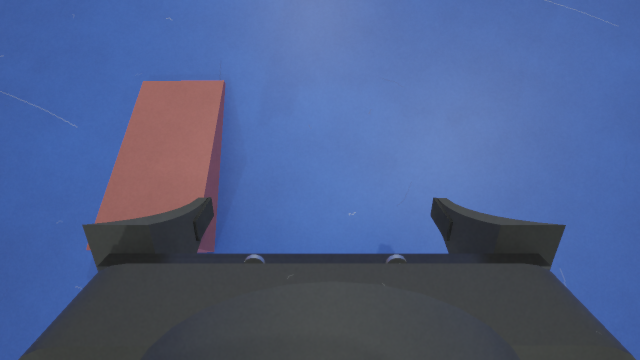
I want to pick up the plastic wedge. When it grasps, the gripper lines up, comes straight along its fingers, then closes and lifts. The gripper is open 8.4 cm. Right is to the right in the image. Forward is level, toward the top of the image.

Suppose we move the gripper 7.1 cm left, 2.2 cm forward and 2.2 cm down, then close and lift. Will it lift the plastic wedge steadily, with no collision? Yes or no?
Yes

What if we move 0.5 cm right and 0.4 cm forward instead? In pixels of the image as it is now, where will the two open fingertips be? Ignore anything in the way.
[226, 195] and [443, 195]

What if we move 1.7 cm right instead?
[256, 206] and [474, 206]

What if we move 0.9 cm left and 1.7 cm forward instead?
[193, 164] and [404, 165]

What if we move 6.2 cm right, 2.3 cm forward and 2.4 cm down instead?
[364, 168] and [540, 168]

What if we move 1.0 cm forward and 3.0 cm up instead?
[185, 154] and [461, 155]
